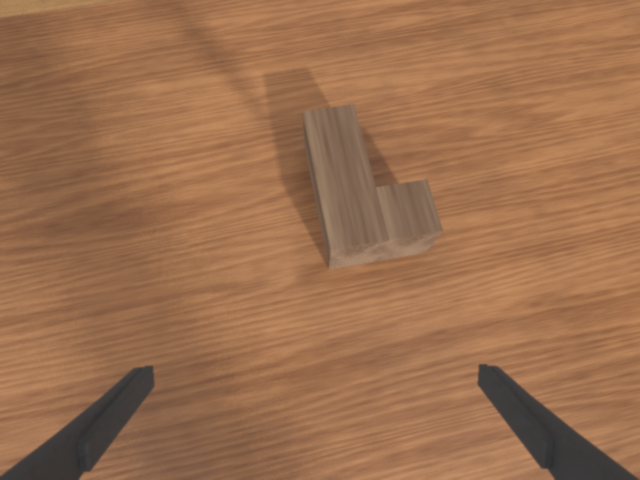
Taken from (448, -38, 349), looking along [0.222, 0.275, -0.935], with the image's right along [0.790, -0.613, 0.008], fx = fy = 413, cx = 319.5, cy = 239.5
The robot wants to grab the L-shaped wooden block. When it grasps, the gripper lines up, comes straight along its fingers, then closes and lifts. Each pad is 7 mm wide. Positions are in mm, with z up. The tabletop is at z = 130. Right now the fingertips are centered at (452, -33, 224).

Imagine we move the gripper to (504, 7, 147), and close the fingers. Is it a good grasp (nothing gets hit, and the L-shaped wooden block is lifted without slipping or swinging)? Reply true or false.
false

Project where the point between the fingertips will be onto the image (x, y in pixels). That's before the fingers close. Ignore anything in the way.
(348, 252)

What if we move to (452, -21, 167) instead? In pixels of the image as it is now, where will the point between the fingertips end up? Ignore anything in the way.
(299, 357)

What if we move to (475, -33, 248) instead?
(391, 308)

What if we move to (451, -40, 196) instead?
(327, 397)
